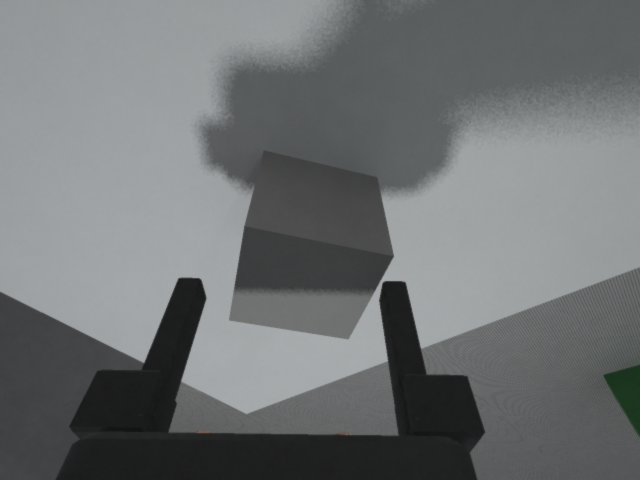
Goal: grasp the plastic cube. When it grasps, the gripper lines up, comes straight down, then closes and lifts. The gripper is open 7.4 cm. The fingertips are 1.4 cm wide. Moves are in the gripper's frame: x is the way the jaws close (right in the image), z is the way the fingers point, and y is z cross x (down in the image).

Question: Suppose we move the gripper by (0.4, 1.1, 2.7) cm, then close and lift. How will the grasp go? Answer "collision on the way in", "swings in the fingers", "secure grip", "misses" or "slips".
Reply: secure grip
